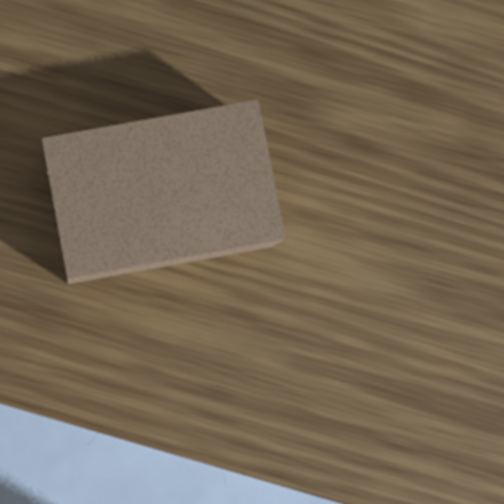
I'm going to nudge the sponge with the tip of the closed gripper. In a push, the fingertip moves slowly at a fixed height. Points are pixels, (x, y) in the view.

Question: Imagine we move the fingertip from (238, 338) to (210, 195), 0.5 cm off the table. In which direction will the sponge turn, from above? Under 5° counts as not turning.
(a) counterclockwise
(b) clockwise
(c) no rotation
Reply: a
